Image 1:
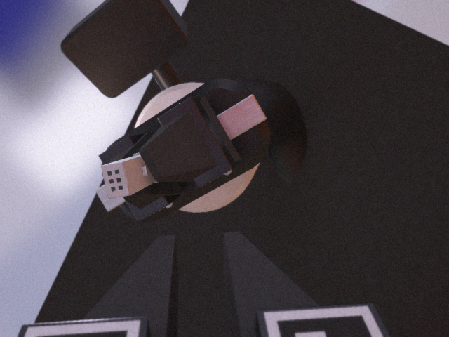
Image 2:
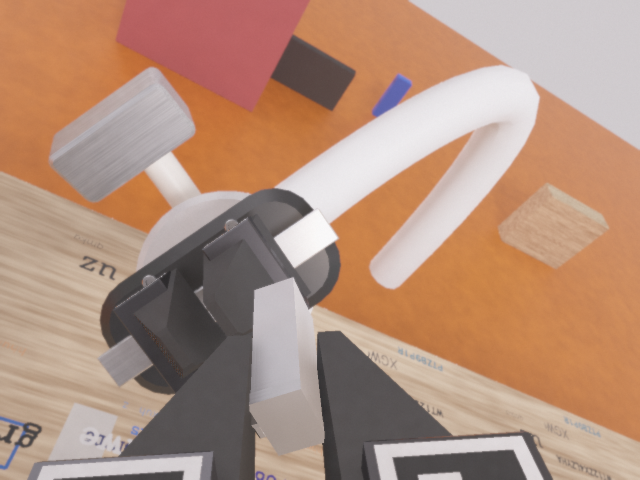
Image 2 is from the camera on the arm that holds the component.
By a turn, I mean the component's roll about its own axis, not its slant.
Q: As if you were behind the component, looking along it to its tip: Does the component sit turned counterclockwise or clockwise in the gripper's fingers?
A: counterclockwise

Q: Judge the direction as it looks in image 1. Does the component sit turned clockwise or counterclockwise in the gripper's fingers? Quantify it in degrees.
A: clockwise, 20°
